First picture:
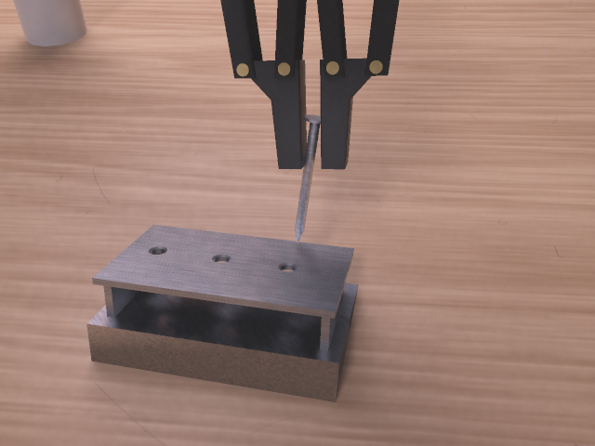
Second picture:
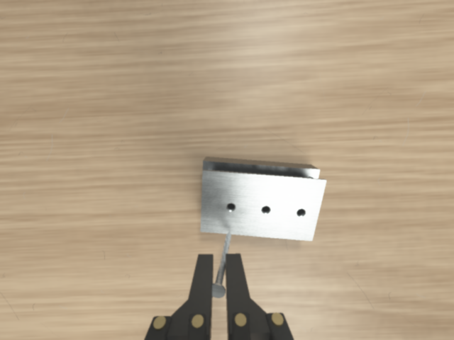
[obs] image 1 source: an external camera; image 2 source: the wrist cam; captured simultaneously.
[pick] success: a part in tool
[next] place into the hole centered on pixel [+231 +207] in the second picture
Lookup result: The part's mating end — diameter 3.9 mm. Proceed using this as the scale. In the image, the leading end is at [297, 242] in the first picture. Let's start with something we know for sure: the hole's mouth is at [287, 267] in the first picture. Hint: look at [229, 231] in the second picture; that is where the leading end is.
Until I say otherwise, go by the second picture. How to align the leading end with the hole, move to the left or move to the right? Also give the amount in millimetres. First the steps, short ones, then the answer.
Leading end at [229, 231], hole at [231, 207]
Gap along the axis ≈ 1.2 mm
Pushed straight in, it lands at [229, 230]
Its miss has a component of 0.5 px to the left
Scale that way ≈ 1.3 px/mm
Offset = 0.5 / 1.3 = 0.4 mm
So: 0.4 mm right
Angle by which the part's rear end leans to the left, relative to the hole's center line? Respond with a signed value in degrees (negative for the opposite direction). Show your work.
Leading end at [229, 231]
50 mm back along its center line: [217, 287]
If it were straight, that would be at [227, 288]
The difference has a component of 9.8 px to the left
At about 1.91 px/mm, that's 9.8 / 1.91 = 5.1 mm
Its rear end leans asin(5.1 / 50) = 6° that way, so its leading end points to the right
So: 6
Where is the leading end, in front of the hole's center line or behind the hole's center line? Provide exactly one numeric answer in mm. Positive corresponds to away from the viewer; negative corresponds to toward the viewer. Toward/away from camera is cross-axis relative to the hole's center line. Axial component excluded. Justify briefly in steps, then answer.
The second picture: leading end at [229, 231], hole at [231, 207]
The first picture: leading end at [297, 242], hole at [287, 267]
Let g be the gap along the axis, d the offset away from the second picture's camera, and s the offset to the right in the second picture
s ≈ -0.4 mm
In the second picture it looks 18.5 mm out along the axis: 0.46 g + 0.89 d = 18.5
In the first picture it looks 10.2 mm out along the axis: 0.89 g + 0.45 d + 0.08 s = 10.2
Solving: g = 1.3 mm, d = 20.1 mm
So: 20.1
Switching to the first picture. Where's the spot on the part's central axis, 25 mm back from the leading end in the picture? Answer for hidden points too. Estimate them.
[305, 186]
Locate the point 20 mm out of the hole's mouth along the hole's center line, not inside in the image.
[288, 218]
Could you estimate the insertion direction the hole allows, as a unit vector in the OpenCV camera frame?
[-0.03, 0.92, 0.39]
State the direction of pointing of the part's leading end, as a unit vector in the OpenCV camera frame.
[-0.13, 0.90, 0.41]
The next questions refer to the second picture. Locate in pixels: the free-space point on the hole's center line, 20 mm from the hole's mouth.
[230, 221]
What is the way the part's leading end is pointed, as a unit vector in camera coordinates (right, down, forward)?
[0.14, -0.27, 0.95]
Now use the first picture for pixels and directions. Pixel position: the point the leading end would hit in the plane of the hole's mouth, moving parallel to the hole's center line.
[297, 245]
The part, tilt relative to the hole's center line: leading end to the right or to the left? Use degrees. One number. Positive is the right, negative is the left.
-6
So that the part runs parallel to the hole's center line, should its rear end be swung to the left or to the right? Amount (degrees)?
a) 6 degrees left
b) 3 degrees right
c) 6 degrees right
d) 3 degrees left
a
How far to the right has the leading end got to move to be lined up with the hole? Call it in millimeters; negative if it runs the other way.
-3.6
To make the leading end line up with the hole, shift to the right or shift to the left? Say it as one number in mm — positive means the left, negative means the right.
3.6
